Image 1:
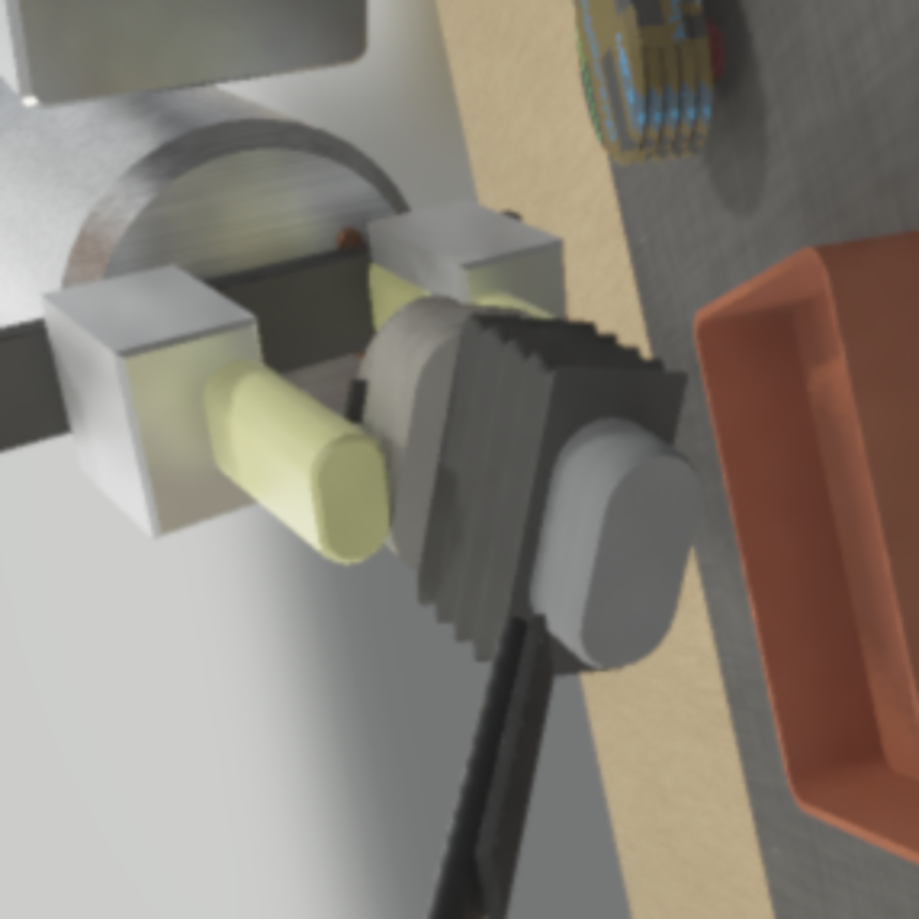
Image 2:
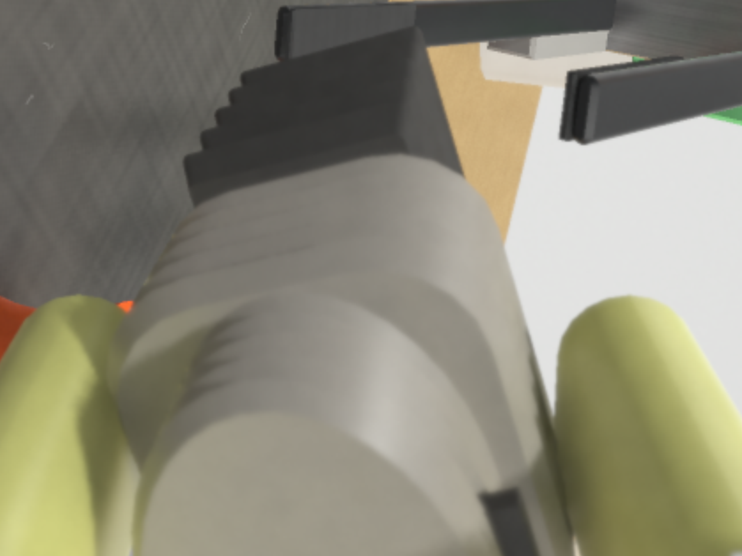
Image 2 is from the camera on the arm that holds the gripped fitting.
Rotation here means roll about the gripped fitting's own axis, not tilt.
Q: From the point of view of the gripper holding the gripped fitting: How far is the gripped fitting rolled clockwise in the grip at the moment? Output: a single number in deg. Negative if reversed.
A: -17.0
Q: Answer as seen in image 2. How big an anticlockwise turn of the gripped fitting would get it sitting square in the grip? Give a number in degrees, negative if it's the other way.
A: -17.0
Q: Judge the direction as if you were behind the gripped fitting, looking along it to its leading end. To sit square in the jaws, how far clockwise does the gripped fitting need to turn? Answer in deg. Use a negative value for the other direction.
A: 17.0
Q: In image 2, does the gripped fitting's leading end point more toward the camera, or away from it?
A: Away
